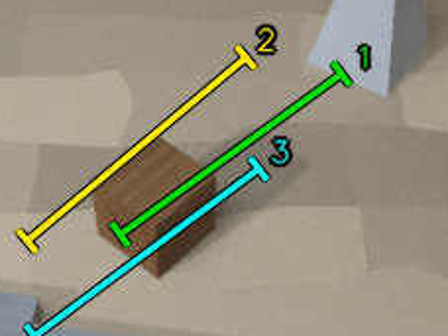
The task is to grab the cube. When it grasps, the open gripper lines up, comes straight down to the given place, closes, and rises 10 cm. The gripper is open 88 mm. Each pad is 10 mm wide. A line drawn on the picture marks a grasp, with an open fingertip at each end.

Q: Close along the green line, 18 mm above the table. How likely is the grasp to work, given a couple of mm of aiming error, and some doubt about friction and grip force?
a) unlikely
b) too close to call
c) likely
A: c
